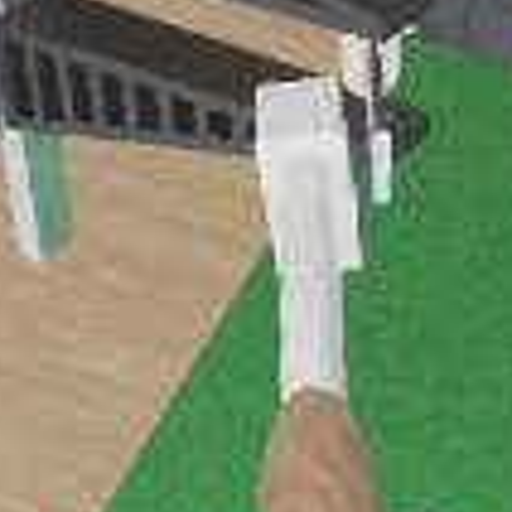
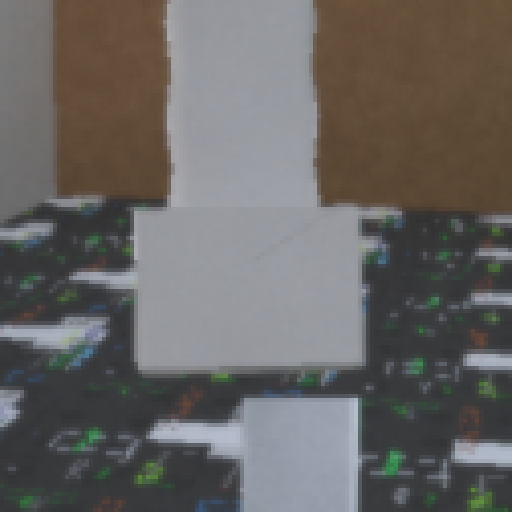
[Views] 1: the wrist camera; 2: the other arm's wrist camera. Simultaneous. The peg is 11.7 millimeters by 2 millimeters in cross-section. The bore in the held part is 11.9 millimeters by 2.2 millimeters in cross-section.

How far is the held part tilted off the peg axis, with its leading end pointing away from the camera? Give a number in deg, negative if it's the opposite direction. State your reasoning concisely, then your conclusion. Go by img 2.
Leading end at (247, 371)
30 mm back along its center line: (240, 54)
If it were straight, that would be at (253, 54)
The difference has a component of 0.1 px further from the camera
At about 3.0 px/mm, that's 0.1 / 3.0 = 0.0 mm
Its back end leans asin(0.0 / 30) = 0° that way
So: 0

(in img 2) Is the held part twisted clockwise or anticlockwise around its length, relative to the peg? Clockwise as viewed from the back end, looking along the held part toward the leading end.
Anticlockwise

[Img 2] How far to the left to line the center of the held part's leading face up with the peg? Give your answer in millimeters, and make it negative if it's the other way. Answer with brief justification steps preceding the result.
Leading end at (247, 371), peg at (300, 398)
Gap along the axis ≈ 2.3 mm
Pushed straight on, it lands at (247, 396)
Its miss has a component of 53.3 px to the left
Scale that way ≈ 10.44 px/mm
Offset = 53.3 / 10.44 = 5.1 mm
So: -5.1

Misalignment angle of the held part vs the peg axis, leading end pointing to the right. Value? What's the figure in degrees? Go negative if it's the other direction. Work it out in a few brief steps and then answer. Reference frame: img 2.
Leading end at (247, 371)
30 mm back along its center line: (240, 54)
If it were straight, that would be at (253, 54)
The difference has a component of 13.0 px to the left
At about 10.56 px/mm, that's 13.0 / 10.56 = 1.2 mm
Its back end leans asin(1.2 / 30) = 2° that way, so its leading end points to the right
So: +2

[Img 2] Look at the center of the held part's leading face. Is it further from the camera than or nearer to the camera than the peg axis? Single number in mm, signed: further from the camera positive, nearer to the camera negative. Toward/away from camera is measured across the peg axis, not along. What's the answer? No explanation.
-9.9

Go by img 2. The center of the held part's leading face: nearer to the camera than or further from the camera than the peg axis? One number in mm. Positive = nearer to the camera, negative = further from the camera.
+9.9

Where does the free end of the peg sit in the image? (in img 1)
(382, 167)

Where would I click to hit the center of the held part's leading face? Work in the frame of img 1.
(307, 147)

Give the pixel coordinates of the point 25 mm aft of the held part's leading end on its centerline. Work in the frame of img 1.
(310, 254)

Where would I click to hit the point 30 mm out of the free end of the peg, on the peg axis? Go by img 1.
(396, 306)

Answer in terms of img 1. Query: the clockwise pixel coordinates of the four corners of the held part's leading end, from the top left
(255, 85), (337, 74), (357, 206), (279, 216)

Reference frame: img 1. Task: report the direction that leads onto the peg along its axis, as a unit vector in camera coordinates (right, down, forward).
[-0.05, -0.63, 0.77]

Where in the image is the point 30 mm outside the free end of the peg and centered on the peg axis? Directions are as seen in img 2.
(304, 104)

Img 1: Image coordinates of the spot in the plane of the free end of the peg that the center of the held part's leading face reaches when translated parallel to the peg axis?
(307, 138)
